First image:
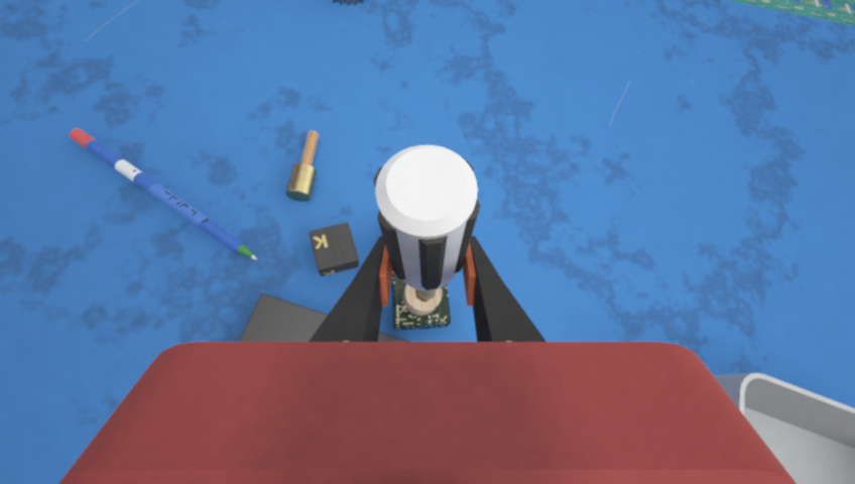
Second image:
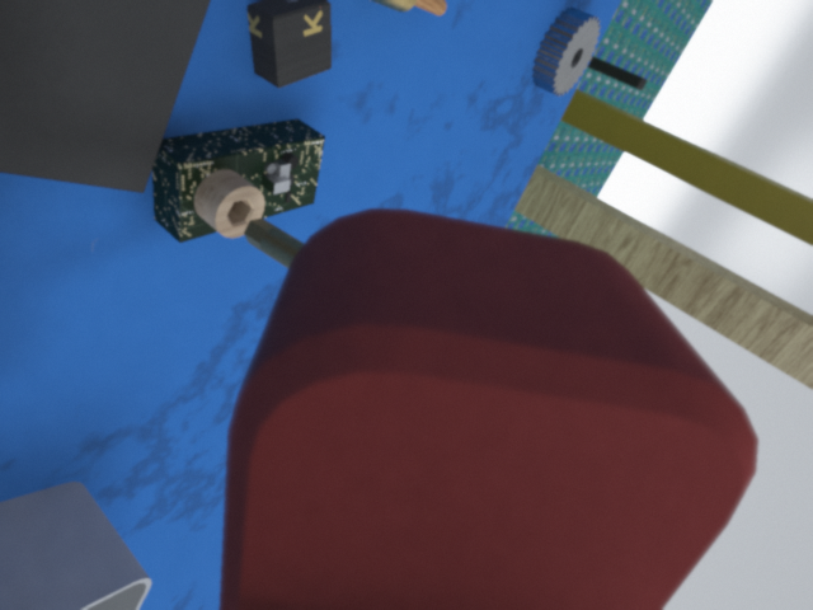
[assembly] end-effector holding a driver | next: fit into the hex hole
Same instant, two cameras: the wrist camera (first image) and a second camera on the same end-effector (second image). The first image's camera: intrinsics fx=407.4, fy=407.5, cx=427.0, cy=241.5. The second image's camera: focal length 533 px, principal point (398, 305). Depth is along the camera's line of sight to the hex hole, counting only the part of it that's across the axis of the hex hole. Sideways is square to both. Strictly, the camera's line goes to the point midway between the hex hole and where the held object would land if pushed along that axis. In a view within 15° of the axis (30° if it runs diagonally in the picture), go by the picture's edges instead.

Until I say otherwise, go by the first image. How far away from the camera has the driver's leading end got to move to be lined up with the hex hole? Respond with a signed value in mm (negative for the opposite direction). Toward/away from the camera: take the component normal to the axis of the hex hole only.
1.9
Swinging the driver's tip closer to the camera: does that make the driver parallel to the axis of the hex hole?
yes
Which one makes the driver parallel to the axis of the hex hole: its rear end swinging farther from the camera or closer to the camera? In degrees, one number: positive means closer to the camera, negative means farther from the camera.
-5
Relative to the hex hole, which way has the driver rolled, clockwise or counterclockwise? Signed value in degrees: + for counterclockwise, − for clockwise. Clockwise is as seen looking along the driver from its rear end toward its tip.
-5
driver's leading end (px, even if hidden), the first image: (426, 291)
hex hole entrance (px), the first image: (423, 292)
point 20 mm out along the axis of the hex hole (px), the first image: (428, 283)
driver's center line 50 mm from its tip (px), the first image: (426, 265)
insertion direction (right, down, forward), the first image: [-0.14, 0.35, 0.93]
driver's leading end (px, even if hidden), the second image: (254, 229)
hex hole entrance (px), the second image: (240, 212)
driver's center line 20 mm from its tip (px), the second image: (291, 253)
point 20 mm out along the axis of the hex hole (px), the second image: (276, 241)
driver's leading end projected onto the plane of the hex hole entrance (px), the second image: (235, 214)
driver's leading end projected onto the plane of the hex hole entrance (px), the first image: (424, 296)
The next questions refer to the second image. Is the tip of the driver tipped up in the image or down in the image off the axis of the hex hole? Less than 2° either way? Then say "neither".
down
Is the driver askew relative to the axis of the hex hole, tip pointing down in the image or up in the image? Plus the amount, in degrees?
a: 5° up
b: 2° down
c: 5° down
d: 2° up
c
